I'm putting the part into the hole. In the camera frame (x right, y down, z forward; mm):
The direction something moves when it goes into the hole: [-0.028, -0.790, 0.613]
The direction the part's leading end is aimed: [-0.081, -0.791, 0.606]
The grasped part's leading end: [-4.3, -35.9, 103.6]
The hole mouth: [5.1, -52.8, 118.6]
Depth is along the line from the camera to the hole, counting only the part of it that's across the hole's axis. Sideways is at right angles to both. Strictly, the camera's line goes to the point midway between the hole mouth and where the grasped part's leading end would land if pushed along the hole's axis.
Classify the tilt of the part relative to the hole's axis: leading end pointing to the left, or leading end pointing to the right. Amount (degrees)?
3.0 degrees left
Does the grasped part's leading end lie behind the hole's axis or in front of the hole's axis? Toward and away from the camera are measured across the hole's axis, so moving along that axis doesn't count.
In front
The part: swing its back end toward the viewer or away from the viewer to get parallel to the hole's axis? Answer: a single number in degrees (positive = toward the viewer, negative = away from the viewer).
0.5
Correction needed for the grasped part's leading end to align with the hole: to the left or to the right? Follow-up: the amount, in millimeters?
9.9 mm right
